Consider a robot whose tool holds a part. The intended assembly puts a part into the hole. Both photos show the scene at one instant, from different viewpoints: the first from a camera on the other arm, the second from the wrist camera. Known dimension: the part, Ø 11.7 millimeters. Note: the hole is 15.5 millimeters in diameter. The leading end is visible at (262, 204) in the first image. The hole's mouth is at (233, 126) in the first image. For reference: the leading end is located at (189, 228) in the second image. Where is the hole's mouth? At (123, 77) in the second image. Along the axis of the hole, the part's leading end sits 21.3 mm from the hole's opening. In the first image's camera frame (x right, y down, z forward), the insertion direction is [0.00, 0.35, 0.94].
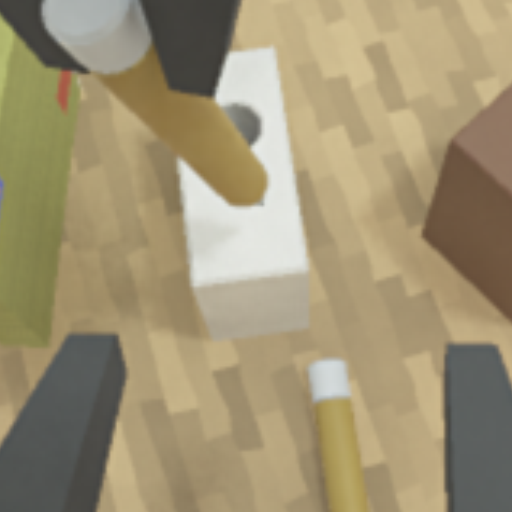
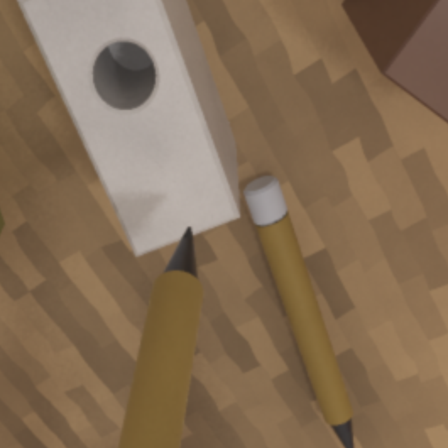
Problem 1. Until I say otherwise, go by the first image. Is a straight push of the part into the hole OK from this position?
Not yet. Swing the part's rear end 9° right and 9° farther from the camera, pivoting on its leading end. Move the part 4 mm left and 33 mm farther from the camera. Then push it straight in.
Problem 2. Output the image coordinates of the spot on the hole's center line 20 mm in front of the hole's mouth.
(228, 92)
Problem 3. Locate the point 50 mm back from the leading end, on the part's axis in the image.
(216, 151)
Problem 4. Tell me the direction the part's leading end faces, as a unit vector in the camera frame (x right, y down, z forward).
[0.13, 0.17, 0.98]
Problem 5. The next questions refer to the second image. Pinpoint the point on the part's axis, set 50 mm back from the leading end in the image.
(162, 374)
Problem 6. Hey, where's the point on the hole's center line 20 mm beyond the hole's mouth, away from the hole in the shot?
(116, 102)
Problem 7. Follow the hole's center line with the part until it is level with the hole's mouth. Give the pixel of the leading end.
(191, 194)
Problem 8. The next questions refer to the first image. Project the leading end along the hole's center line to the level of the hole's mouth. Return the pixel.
(265, 234)
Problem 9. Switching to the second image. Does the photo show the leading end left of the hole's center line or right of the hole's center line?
Right
